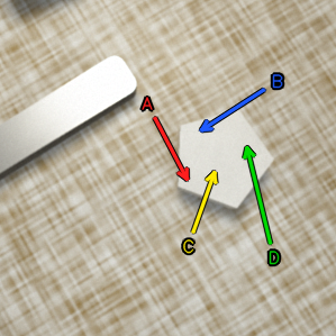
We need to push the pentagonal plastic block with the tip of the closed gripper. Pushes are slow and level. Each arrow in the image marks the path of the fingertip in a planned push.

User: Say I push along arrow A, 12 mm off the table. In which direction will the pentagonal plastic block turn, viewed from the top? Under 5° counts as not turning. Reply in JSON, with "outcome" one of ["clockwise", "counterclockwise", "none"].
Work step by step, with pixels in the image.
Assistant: The push goes from (155, 118) to (186, 178).
In the image, it goes mostly down.
The center of mass is at (219, 159).
The push's line passes left of the center of mass.
Pushing down, left of the center of mass, turns it counterclockwise.
Answer: {"outcome": "counterclockwise"}
